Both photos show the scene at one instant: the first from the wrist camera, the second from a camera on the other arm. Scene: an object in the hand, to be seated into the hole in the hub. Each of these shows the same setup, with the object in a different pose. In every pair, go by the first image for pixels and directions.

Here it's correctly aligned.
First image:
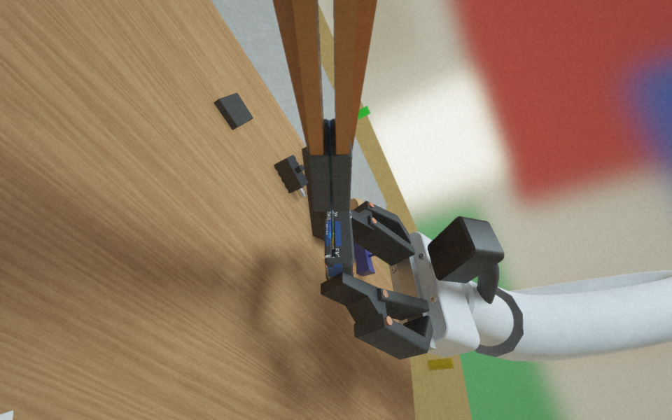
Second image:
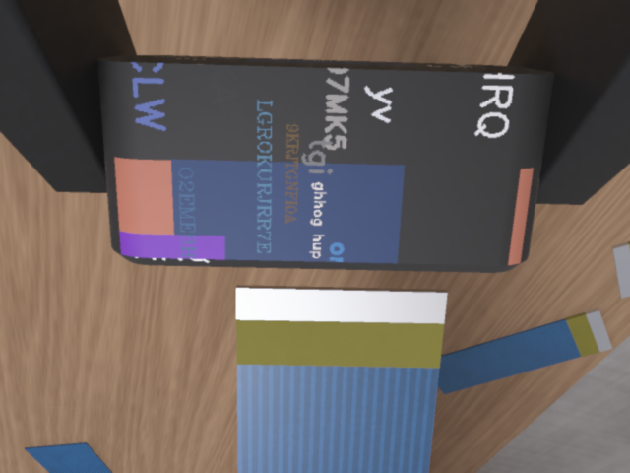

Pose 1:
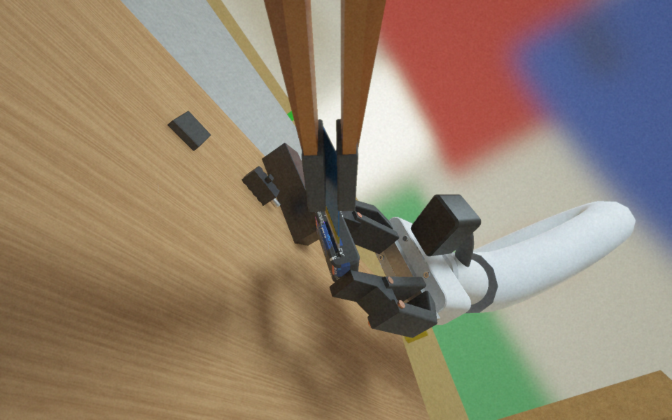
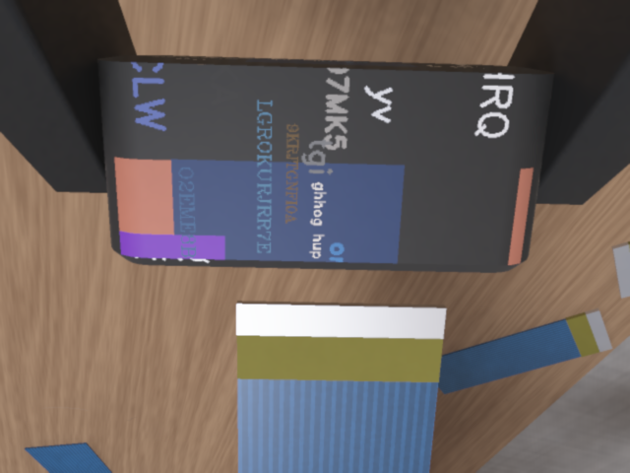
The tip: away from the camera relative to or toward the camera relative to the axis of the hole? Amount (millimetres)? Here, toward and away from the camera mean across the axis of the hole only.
0.0 mm
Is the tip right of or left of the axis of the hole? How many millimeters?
Right, 0.1 mm
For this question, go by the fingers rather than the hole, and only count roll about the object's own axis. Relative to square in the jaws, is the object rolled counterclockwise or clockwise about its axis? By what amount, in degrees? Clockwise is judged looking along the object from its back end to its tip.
Counterclockwise, 16°
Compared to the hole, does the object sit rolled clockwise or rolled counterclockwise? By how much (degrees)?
0°
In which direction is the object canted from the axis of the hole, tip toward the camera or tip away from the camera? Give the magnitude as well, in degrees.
0°
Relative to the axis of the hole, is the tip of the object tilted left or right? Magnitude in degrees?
0°

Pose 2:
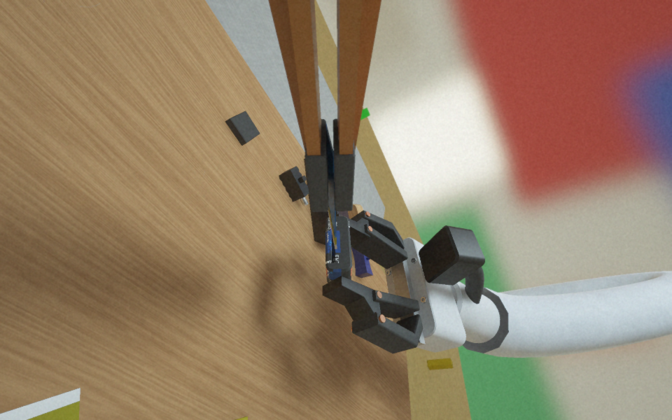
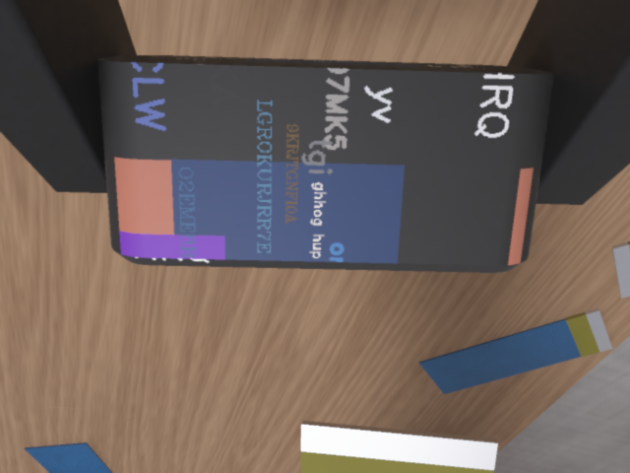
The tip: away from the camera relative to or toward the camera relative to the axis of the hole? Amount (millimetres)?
Toward, 8.1 mm
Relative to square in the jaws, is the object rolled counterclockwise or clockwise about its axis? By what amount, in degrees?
Counterclockwise, 8°
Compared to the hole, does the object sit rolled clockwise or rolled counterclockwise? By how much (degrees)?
Counterclockwise, 8°
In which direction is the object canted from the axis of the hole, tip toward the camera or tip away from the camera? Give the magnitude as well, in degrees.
0°
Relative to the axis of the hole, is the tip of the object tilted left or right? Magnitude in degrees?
0°
